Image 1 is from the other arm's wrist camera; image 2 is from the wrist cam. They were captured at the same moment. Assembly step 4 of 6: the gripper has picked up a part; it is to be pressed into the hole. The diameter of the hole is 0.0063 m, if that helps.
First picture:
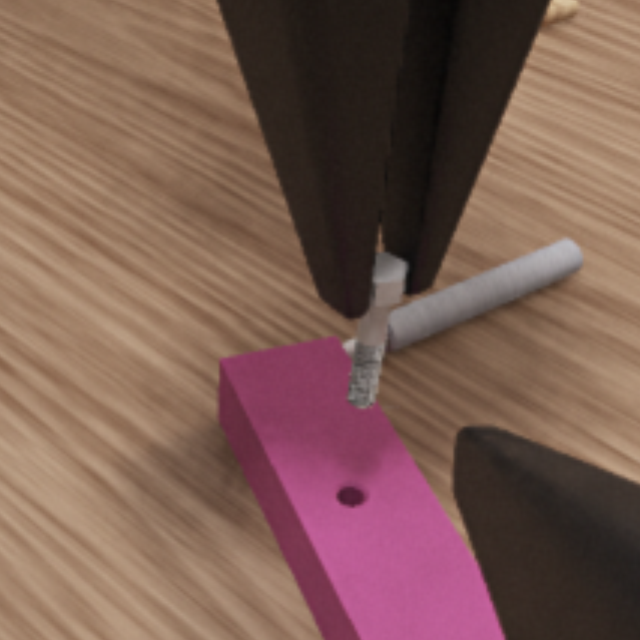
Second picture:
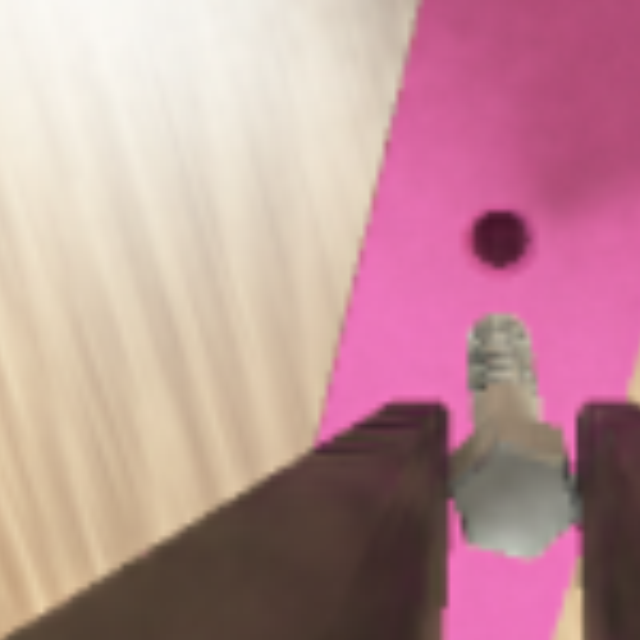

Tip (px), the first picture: (361, 399)
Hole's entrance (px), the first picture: (351, 494)
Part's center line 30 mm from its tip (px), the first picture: (380, 278)
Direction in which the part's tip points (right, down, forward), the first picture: [-0.04, 0.74, 0.67]
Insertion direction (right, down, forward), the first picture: [0.00, 0.73, 0.68]
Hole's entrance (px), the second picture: (499, 242)
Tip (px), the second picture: (498, 341)
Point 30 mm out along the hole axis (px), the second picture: (498, 355)
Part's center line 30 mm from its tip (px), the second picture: (514, 487)
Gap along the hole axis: 27.2 mm
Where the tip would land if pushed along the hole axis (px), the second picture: (499, 240)
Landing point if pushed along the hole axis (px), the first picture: (350, 493)
